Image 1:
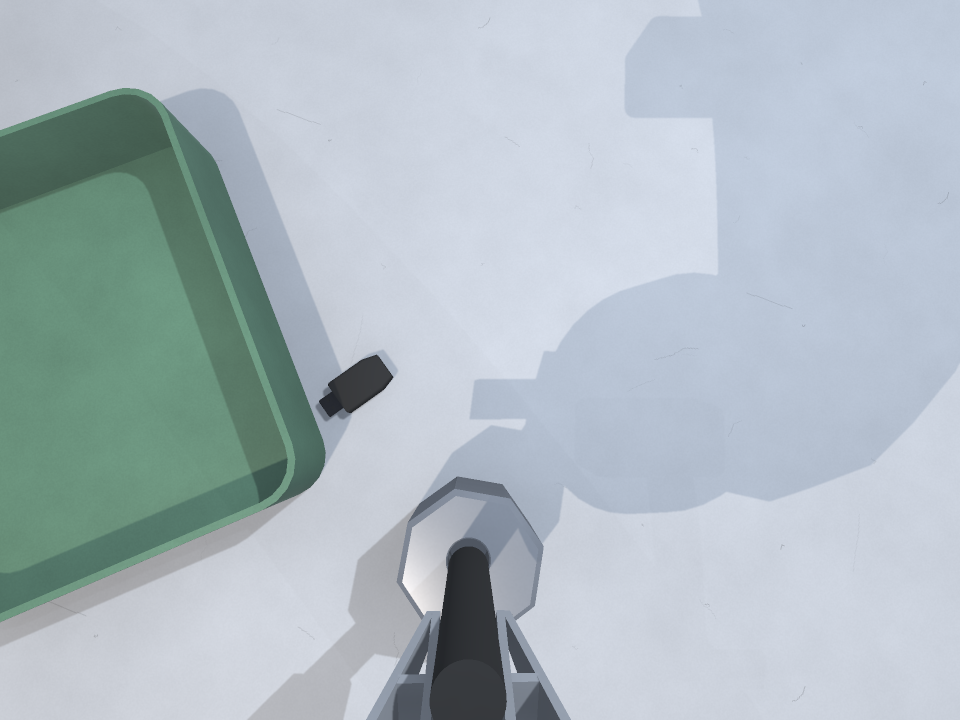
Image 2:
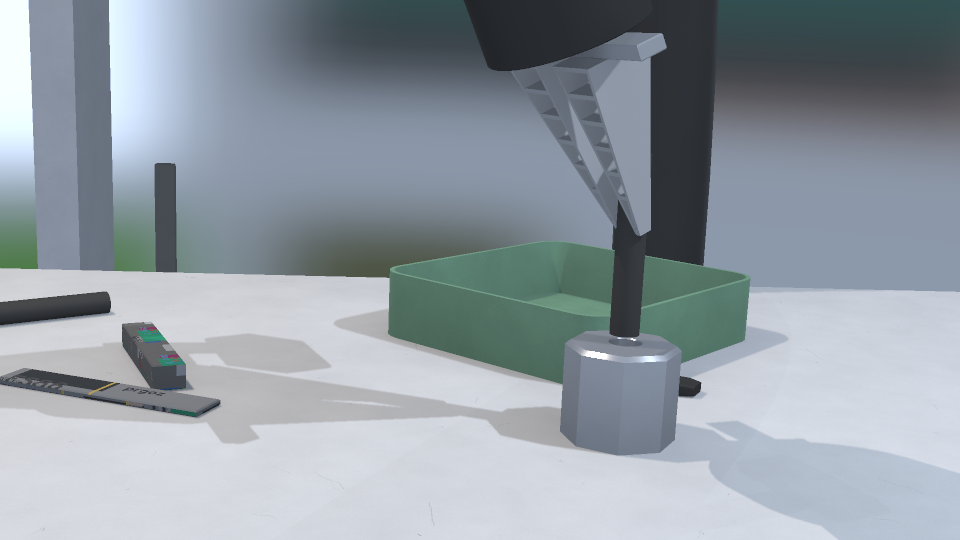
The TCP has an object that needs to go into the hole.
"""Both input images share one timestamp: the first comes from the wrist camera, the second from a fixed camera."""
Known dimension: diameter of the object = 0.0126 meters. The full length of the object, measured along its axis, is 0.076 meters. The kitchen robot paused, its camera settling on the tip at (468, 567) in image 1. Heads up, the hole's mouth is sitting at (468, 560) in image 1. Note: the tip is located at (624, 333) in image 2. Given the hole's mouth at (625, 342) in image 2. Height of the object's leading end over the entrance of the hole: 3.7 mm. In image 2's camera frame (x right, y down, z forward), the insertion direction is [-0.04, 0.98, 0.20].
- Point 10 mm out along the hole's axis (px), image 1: (468, 569)
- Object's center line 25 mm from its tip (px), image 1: (468, 594)
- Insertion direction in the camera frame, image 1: [-0.02, 0.12, 0.99]
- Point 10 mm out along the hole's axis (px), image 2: (627, 319)
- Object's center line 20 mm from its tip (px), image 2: (627, 287)
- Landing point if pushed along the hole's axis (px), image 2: (623, 342)
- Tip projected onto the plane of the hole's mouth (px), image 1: (468, 563)
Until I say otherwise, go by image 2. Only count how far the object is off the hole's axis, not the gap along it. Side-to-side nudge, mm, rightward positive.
1 mm
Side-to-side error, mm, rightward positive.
-1 mm
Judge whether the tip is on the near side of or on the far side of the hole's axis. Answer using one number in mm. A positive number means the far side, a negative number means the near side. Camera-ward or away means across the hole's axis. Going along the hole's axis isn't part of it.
-1
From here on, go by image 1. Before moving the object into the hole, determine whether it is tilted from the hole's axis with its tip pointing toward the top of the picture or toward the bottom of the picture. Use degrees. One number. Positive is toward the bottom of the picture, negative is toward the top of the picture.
0
